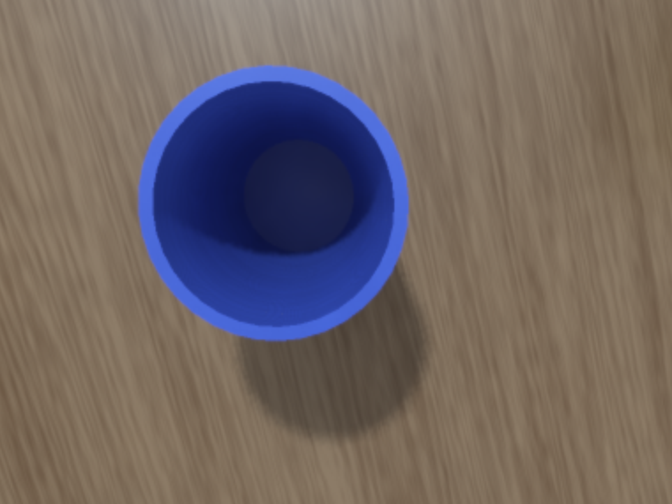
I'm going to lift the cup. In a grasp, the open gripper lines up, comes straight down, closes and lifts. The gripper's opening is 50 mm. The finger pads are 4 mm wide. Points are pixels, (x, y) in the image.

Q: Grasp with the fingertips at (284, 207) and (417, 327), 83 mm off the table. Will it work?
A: Yes.
